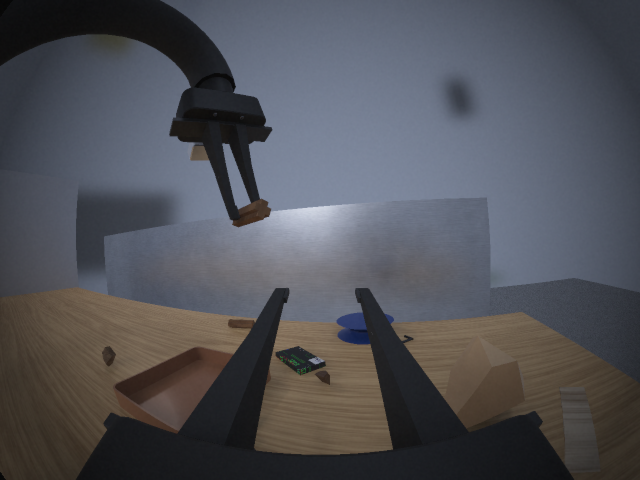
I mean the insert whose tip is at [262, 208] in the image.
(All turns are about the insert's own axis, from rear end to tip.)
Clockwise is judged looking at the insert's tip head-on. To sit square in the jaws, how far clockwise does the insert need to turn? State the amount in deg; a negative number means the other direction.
-26

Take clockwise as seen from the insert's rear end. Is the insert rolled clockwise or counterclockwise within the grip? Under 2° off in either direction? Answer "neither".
counterclockwise

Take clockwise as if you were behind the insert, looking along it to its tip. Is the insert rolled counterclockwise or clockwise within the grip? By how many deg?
26° counterclockwise

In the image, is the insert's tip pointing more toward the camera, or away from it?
toward
